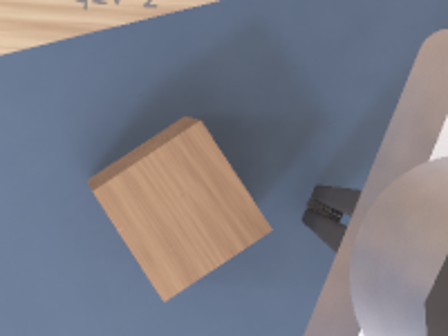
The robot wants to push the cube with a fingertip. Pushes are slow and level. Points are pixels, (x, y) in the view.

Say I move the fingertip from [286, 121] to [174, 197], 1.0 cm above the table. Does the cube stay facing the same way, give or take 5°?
Yes.
